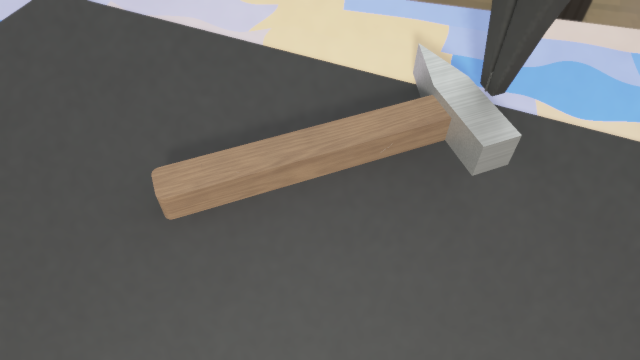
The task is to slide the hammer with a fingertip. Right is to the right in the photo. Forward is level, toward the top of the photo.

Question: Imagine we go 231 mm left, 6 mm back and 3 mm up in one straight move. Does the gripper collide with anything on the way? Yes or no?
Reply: Yes
